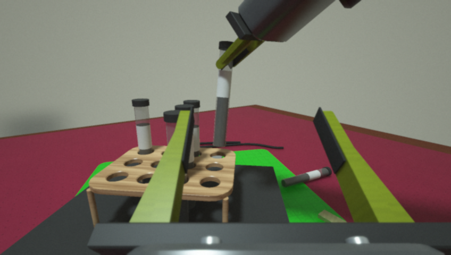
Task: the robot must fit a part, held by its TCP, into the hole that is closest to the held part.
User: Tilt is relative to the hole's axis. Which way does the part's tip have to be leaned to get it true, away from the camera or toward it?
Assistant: Away
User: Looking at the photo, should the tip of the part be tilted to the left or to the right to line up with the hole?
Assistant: To the right.
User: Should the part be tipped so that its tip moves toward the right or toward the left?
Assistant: Its tip should move toward the right.
